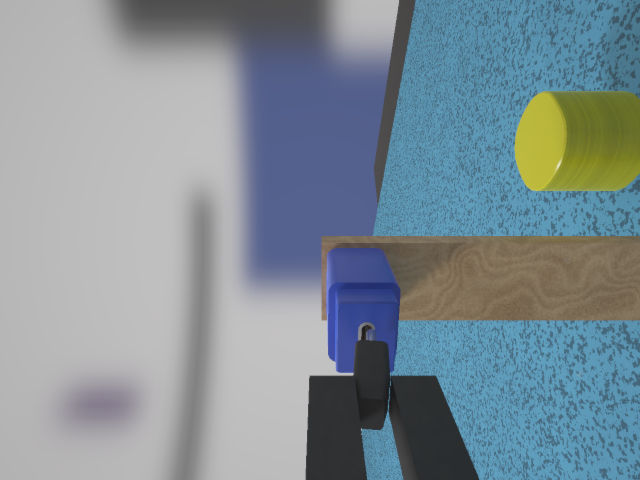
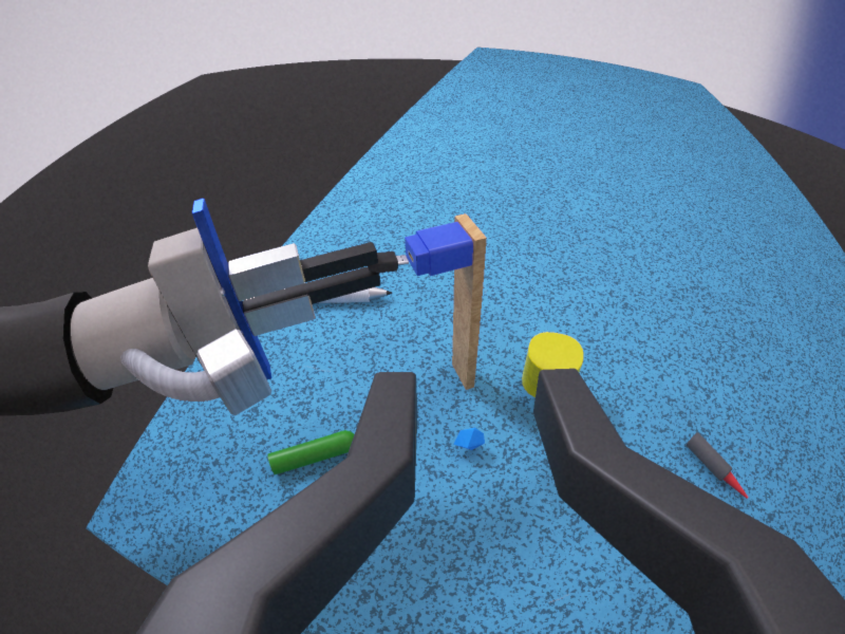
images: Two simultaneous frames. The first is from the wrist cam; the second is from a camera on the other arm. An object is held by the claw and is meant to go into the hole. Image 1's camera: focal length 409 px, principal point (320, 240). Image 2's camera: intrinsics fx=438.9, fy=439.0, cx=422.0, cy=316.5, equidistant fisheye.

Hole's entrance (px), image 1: (366, 339)
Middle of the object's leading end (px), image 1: (371, 341)
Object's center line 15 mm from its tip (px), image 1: (370, 382)
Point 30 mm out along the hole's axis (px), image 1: (382, 423)
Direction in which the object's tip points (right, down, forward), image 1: [0.12, -0.39, 0.91]
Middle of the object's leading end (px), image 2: (407, 259)
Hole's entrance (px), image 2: (410, 256)
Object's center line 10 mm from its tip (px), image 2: (391, 261)
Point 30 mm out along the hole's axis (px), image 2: (363, 268)
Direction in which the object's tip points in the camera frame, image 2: [0.96, -0.13, 0.25]
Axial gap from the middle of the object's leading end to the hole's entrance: 2.8 mm
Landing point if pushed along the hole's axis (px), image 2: (411, 258)
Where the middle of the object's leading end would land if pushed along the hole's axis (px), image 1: (369, 335)
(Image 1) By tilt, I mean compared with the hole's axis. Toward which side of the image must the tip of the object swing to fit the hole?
Left
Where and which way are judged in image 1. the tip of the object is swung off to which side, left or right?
right
